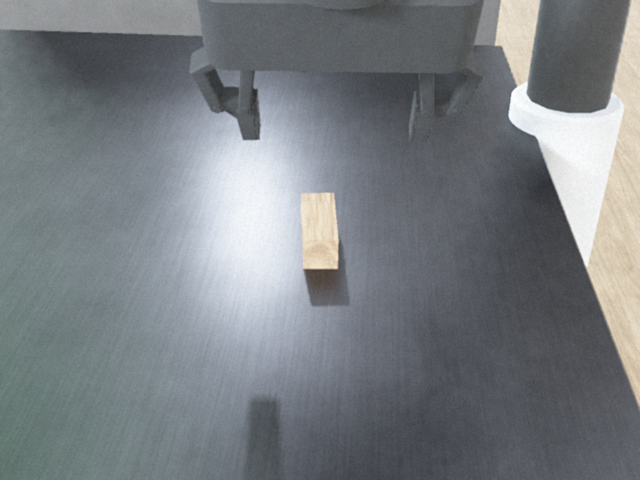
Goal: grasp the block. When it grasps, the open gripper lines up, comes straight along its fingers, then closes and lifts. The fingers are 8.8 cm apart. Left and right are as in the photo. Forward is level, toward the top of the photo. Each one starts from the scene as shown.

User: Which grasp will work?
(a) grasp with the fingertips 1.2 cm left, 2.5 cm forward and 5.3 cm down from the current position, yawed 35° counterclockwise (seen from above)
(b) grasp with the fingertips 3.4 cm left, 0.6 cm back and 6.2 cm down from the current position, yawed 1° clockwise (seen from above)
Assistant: (b)

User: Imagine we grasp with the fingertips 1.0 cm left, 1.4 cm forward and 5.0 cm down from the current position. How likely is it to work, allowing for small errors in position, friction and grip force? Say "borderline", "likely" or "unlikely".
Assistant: borderline

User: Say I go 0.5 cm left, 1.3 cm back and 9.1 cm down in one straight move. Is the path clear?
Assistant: No.

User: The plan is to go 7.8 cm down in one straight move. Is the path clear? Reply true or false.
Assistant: false
